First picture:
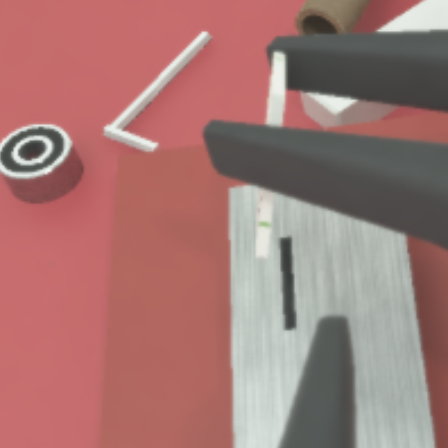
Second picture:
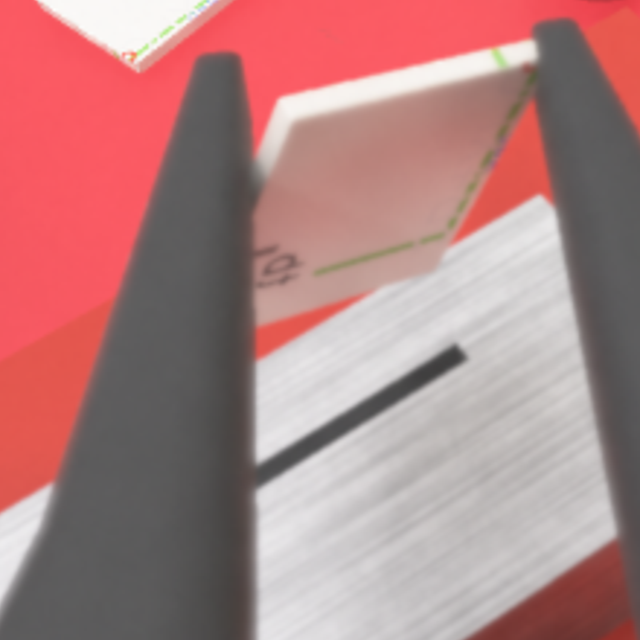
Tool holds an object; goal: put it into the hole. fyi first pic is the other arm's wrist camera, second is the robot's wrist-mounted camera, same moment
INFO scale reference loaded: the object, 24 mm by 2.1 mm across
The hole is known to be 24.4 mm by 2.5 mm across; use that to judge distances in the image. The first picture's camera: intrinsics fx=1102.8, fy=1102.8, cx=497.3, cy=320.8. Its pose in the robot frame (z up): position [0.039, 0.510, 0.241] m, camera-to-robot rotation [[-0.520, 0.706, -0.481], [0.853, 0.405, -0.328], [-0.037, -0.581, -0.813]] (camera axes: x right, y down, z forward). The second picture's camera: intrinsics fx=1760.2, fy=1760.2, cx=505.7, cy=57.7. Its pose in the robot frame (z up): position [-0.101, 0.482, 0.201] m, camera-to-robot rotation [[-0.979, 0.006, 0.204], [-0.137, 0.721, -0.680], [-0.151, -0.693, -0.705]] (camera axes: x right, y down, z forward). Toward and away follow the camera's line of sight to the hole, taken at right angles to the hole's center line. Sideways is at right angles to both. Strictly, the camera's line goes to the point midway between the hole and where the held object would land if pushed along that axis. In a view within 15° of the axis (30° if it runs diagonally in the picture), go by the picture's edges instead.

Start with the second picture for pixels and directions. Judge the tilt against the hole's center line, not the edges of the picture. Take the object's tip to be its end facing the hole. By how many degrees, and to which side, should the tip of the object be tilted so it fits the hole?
25° to the right

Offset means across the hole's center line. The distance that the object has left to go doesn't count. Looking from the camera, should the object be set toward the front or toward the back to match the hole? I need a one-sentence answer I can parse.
It should be set toward the front.

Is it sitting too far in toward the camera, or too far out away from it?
Too far out away from it

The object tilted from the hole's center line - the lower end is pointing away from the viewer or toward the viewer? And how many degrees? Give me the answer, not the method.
away, 14°

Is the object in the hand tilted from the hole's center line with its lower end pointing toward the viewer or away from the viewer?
away

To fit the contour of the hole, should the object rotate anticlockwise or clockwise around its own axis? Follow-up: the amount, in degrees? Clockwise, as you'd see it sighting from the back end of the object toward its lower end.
anticlockwise, 1°

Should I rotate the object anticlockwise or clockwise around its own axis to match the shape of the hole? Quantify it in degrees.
anticlockwise, 1°

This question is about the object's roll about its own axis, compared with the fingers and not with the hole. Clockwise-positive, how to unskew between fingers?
+24°

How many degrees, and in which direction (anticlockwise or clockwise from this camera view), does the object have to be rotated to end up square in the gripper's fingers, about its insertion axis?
24°, clockwise

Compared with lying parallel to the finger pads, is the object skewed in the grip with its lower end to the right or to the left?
left
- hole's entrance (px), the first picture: (287, 282)
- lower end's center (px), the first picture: (262, 229)
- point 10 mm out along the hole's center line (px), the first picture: (278, 251)
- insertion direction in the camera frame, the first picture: [0.04, 0.58, 0.81]
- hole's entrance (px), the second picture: (354, 417)
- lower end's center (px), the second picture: (316, 297)
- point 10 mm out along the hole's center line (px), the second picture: (330, 356)
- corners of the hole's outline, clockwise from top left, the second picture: (234, 477), (456, 342), (469, 359), (246, 497)
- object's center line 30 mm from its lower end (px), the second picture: (416, 91)
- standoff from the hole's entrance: 16.0 mm
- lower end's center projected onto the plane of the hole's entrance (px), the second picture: (354, 397)
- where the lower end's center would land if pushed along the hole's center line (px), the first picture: (278, 279)

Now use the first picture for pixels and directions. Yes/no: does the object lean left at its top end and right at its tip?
no

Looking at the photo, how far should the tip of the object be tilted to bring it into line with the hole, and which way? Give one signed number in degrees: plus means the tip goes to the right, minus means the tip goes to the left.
21°

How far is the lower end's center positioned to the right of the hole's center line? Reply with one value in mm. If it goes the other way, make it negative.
-1.7
